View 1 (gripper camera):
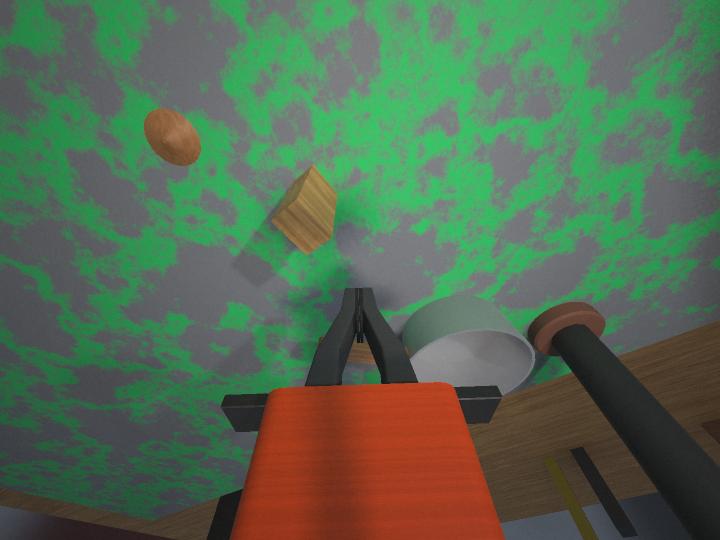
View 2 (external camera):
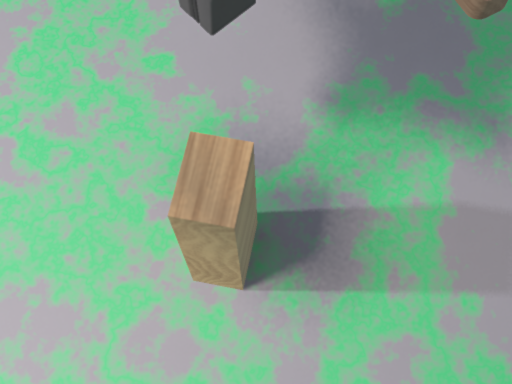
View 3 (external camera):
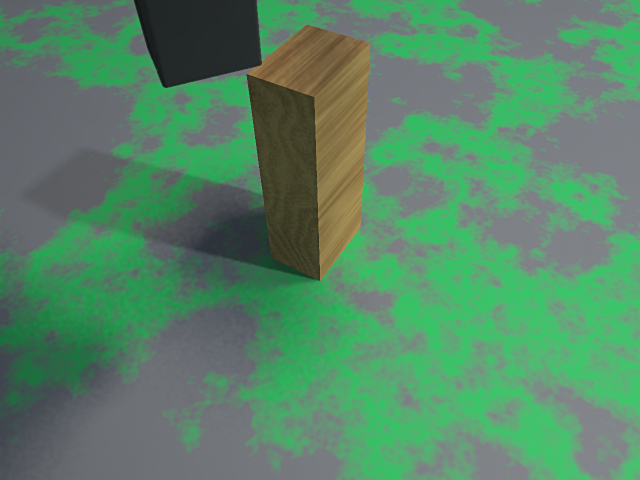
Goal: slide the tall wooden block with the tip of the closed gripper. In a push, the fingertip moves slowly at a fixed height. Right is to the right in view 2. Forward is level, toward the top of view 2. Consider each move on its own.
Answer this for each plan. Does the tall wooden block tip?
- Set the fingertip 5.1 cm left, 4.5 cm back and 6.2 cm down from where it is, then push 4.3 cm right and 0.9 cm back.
Yes.
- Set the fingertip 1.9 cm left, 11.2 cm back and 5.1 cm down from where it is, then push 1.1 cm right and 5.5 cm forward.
Yes.
